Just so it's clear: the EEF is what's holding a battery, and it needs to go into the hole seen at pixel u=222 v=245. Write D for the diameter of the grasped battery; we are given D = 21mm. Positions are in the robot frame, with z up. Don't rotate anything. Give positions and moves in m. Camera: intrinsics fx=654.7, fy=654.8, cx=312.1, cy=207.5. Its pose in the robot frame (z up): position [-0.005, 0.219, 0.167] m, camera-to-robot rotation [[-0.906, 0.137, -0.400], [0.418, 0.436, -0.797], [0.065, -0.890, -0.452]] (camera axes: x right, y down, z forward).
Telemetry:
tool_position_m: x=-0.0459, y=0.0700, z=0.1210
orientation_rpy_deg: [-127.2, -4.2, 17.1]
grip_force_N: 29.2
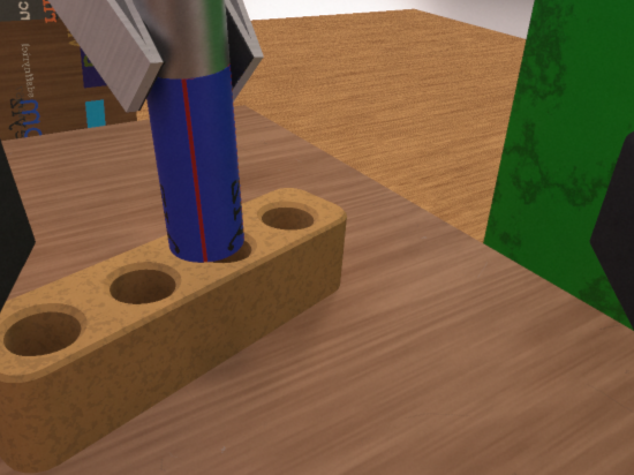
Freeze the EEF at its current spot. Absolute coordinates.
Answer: x=-0.0459, y=0.0700, z=0.1210
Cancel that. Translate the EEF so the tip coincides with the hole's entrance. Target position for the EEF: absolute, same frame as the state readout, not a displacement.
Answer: x=-0.0686, y=0.0141, z=0.0847
